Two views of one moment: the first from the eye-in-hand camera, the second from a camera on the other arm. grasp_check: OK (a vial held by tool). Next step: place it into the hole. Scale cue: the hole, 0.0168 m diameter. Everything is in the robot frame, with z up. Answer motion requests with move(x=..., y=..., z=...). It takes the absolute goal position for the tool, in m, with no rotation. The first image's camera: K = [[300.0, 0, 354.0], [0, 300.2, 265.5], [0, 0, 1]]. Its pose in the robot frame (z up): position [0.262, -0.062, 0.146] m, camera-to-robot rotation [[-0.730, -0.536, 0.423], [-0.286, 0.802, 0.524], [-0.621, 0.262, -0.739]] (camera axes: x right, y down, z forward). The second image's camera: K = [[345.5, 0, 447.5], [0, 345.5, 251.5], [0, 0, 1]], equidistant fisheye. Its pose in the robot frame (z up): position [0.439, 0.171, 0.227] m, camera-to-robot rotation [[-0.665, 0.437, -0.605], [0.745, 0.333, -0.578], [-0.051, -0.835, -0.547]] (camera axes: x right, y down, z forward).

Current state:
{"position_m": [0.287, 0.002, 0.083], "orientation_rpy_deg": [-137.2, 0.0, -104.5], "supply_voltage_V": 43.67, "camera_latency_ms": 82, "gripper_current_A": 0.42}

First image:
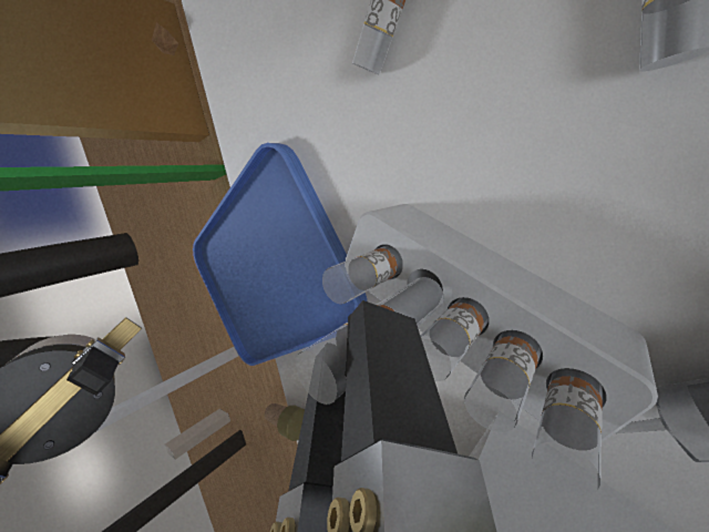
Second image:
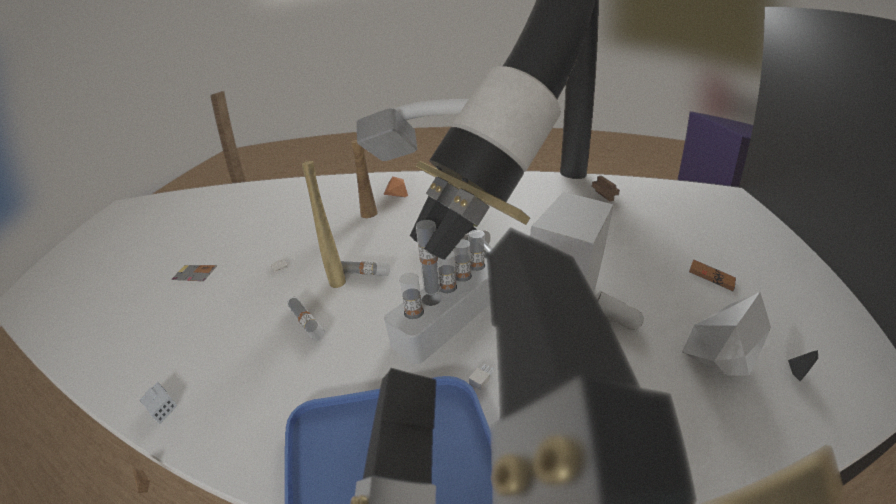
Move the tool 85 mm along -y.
move(x=0.287, y=-0.083, z=0.083)
